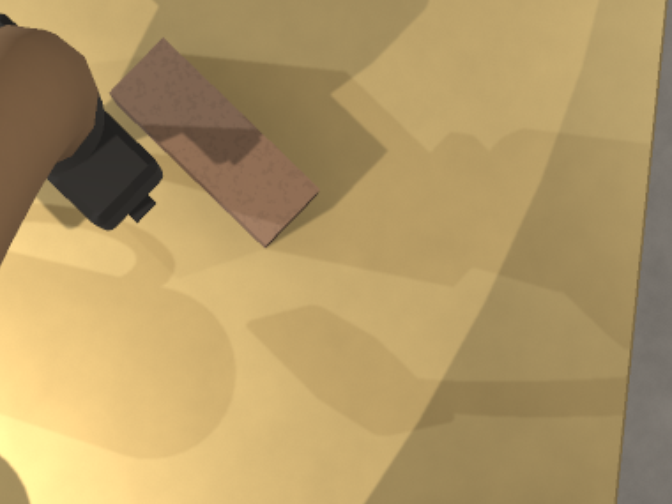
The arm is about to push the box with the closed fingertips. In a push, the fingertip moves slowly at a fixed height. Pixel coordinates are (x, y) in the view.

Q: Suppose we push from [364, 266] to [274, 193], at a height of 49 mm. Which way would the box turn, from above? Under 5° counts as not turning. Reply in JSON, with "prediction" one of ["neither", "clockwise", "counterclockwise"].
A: {"prediction": "neither"}
